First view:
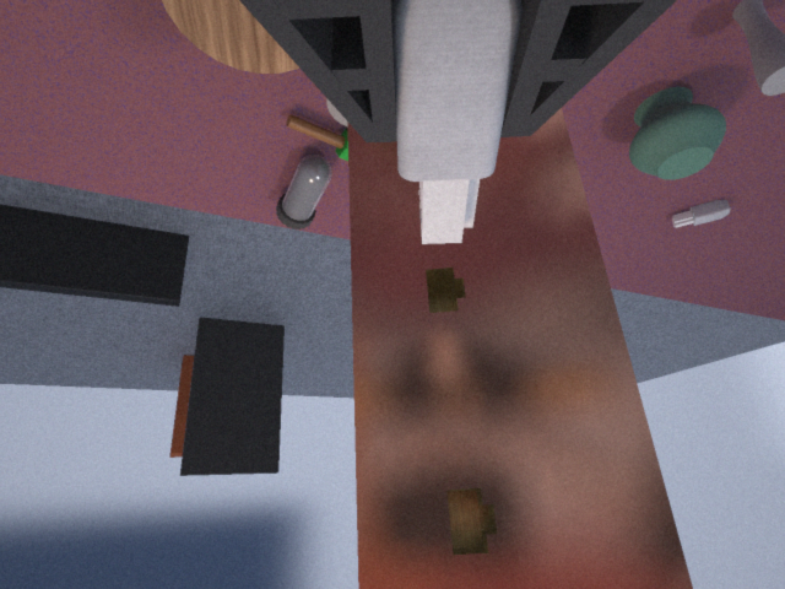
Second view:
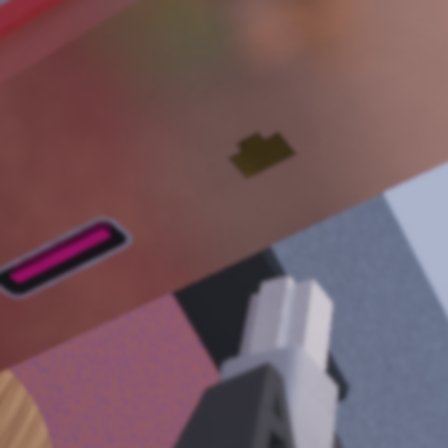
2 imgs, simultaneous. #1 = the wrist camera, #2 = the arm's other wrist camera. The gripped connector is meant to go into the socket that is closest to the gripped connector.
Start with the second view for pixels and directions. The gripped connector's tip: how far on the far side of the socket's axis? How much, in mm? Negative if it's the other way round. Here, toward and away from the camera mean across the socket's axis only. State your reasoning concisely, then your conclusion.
The second view: leading end at (292, 298), socket at (262, 156)
The first view: leading end at (439, 218), socket at (441, 289)
Let g be the gap along the axis, d the offset away from the second view's camera, and s the offset to the right in the second view
s ≈ 3.6 mm
In the second view it looks 23.7 mm out along the axis: 0.65 g + 0.76 d - 0.01 s = 23.7
In the first view it looks 0.0 mm across the axis (right is positive): -0.91 d - 0.42 s = 0.0
Solving: g = 38.5 mm, d = -1.7 mm
Final answer: -1.7
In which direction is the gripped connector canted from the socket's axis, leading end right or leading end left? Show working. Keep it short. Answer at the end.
Leading end at (292, 298)
10 mm back along its center line: (284, 348)
If it were straight, that would be at (296, 347)
The difference has a component of 11.7 px left
At about 6.37 px/mm, that's 11.7 / 6.37 = 1.8 mm
Its back end leans asin(1.8 / 10) = 10° that way, so its leading end points right
Final answer: right
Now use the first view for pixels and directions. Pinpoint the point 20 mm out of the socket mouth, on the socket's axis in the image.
(440, 251)
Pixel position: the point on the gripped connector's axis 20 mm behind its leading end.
(445, 119)
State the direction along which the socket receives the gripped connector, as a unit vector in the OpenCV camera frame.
[0.11, 0.40, 0.91]
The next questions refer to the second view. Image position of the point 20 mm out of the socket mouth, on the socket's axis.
(266, 227)
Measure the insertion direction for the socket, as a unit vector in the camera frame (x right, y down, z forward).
[-0.09, -0.70, 0.71]
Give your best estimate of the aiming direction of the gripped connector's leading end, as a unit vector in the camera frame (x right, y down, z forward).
[0.10, -0.71, 0.69]
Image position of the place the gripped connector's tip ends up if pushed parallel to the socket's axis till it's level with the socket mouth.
(279, 148)
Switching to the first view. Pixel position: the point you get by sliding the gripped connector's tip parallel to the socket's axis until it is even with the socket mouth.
(441, 304)
